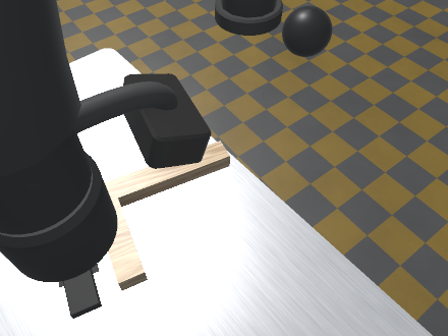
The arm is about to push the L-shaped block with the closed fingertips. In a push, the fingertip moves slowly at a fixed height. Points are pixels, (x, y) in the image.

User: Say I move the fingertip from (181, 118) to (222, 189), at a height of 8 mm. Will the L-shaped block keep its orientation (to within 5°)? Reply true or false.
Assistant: false
